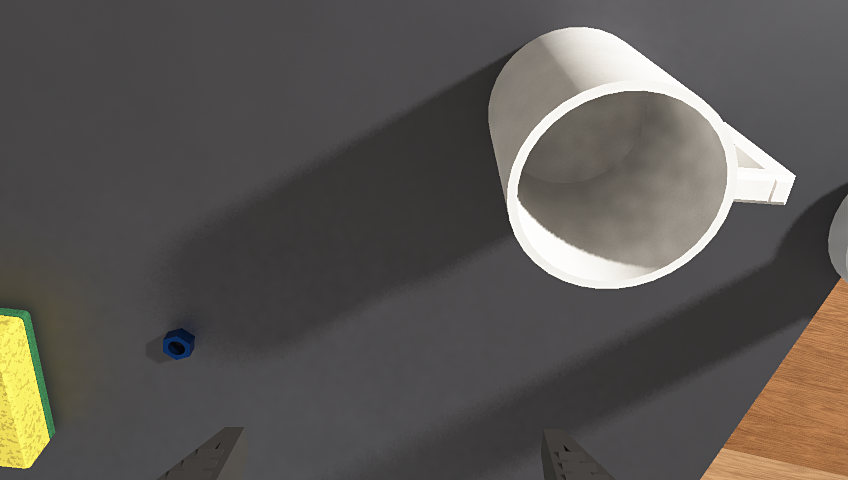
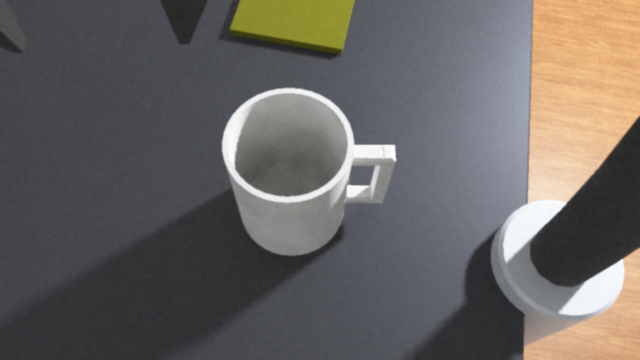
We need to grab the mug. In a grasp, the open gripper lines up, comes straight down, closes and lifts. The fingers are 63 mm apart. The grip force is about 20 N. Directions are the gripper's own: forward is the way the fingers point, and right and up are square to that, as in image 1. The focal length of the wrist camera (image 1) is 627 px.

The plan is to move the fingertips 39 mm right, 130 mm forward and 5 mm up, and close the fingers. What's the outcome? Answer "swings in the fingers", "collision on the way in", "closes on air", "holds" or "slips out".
holds

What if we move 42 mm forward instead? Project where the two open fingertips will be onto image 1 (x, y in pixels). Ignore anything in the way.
[288, 323] and [519, 324]

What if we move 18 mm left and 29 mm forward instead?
[207, 352] and [453, 353]
